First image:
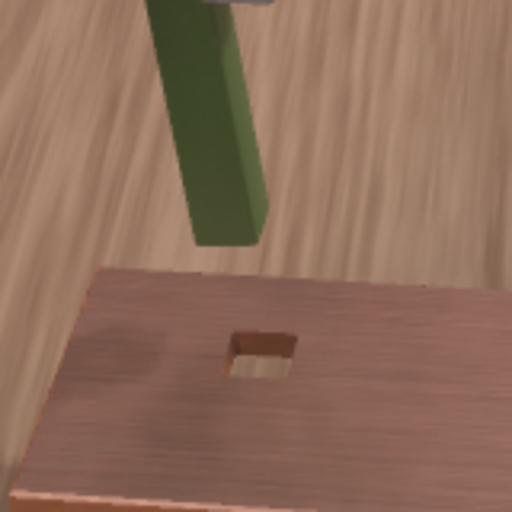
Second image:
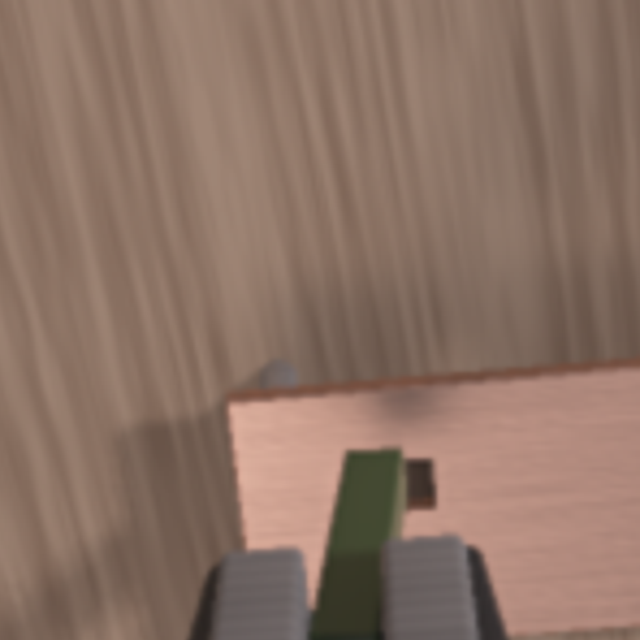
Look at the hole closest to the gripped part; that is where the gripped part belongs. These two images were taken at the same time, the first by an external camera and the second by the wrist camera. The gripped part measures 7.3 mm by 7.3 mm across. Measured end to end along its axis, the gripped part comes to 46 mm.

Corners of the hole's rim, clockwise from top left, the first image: (233, 330), (299, 334), (286, 379), (219, 375)
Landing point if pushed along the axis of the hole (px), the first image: (241, 309)
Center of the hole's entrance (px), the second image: (406, 485)
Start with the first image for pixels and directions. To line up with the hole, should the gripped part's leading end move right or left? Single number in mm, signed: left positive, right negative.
-1.5
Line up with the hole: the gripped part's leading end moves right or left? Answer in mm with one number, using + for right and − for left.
1.5
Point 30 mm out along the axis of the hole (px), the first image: (238, 138)
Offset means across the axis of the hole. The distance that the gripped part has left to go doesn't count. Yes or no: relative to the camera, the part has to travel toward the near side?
Yes
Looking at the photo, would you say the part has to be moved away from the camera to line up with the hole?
No
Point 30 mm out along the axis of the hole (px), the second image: (414, 596)
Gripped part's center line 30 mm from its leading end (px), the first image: (188, 6)
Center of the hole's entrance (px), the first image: (259, 354)
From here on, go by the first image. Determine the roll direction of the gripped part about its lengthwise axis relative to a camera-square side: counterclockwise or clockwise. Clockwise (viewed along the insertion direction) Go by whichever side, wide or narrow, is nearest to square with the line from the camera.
Clockwise
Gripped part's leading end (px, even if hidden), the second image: (376, 474)
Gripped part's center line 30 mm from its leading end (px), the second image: (357, 591)
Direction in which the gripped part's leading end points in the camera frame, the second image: [0.10, -0.42, 0.90]
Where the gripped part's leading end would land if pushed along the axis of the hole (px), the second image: (374, 436)
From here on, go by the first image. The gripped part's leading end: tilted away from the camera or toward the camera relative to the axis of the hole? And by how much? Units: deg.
Toward, 1.5 degrees
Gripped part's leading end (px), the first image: (233, 228)
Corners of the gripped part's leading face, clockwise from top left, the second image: (348, 452), (399, 449), (403, 496), (352, 498)
